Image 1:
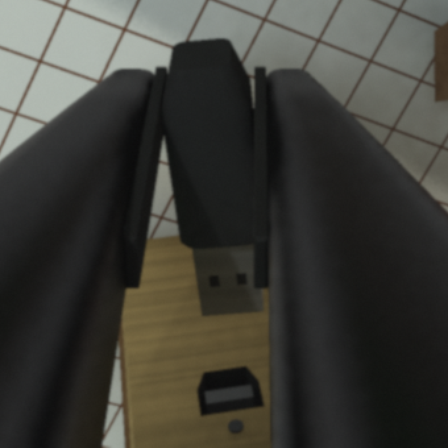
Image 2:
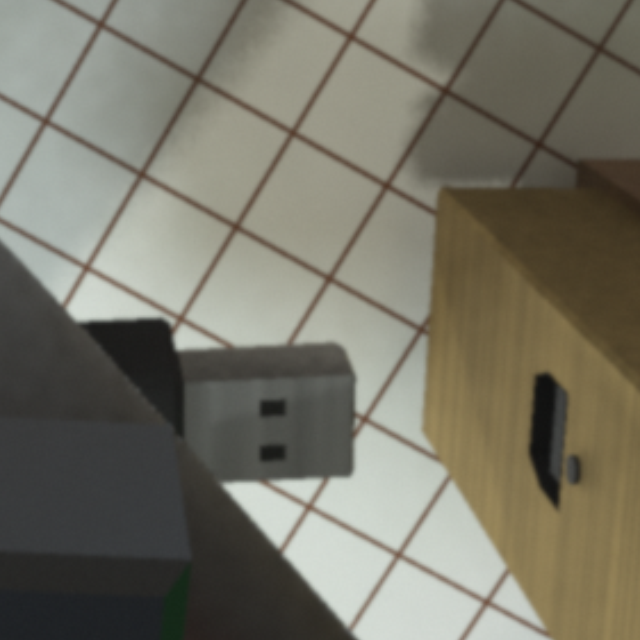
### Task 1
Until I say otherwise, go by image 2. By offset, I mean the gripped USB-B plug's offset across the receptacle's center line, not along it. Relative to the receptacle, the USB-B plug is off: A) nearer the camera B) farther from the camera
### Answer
B
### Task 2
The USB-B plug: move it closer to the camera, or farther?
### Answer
Closer
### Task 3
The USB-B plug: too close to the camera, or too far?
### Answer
Too far
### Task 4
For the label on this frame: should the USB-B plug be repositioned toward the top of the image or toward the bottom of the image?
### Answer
Bottom
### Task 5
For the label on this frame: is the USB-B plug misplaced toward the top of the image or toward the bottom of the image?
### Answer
Top
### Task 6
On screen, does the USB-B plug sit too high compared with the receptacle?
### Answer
Yes
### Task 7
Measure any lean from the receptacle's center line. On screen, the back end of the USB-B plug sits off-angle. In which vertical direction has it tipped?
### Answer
Down
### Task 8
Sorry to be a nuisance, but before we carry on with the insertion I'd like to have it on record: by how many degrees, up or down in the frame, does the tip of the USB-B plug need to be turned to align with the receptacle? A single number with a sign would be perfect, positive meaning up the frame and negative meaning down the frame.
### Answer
-3°
